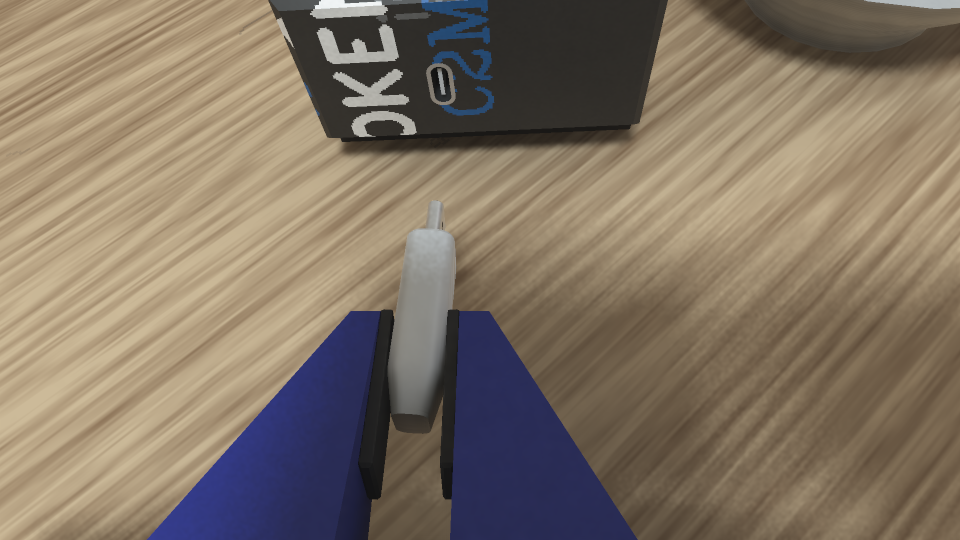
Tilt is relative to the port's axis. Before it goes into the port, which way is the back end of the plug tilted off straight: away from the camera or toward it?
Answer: The back end is tilted 3° toward the camera.

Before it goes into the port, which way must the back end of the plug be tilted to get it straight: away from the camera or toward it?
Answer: The back end must be tilted 3° away from the camera.

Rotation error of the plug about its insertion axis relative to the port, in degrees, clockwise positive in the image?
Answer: +4

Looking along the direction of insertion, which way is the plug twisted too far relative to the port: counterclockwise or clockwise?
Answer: clockwise

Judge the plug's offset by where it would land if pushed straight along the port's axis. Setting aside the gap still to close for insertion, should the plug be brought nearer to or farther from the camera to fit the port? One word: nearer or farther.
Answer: nearer

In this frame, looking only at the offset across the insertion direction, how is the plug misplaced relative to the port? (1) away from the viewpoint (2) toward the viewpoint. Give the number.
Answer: 1

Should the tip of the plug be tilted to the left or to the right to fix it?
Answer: The tip should be tilted to the left.
